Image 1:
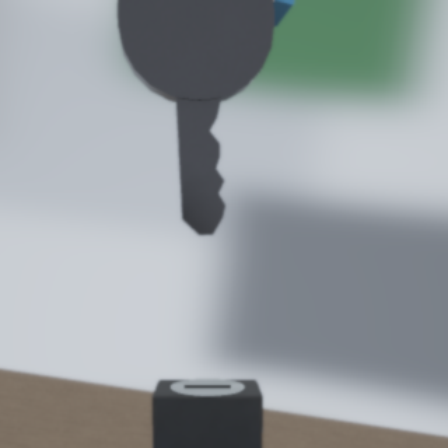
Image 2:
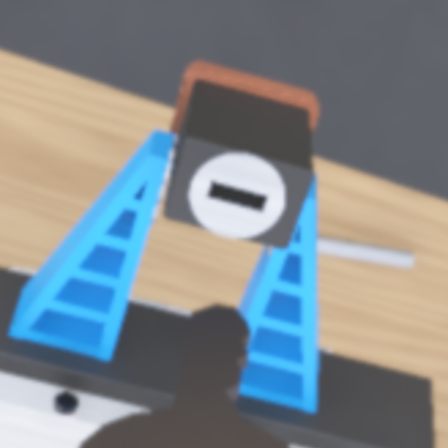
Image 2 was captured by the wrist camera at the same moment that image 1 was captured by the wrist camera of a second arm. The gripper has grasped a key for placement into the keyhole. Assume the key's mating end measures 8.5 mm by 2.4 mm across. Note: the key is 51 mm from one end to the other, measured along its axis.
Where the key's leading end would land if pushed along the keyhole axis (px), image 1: (205, 389)
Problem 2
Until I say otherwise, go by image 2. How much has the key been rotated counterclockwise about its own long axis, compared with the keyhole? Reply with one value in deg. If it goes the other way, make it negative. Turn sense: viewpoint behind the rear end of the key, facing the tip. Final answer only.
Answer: 6.7
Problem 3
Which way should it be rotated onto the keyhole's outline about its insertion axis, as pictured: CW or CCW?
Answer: CW
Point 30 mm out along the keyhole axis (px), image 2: (231, 302)
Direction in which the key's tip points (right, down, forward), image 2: [0.10, -0.50, 0.86]
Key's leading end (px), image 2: (224, 312)
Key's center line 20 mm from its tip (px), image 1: (200, 122)
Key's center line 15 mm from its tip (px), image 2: (213, 380)
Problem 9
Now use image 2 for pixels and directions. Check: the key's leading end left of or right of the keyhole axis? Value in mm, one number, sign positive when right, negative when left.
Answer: -1
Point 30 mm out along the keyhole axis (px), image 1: (207, 231)
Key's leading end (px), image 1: (205, 235)
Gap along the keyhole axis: 29 mm
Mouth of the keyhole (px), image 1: (207, 386)
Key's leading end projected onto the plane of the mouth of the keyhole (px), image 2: (230, 208)
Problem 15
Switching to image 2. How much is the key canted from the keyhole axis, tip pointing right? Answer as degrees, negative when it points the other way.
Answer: 2.6
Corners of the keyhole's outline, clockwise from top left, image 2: (211, 180), (269, 195), (263, 212), (205, 197)
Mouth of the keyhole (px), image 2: (237, 196)
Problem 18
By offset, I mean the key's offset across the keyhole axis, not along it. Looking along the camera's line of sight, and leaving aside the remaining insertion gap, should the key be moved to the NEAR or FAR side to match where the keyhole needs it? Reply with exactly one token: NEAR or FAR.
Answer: NEAR
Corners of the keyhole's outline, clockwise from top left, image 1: (184, 385), (230, 385), (231, 388), (183, 388)
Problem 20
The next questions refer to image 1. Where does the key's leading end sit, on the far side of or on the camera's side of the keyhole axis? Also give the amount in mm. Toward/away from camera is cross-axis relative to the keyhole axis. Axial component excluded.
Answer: 2 mm to the camera's side
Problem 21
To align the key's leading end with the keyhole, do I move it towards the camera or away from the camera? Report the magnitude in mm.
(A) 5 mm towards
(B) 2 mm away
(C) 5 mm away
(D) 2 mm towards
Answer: B
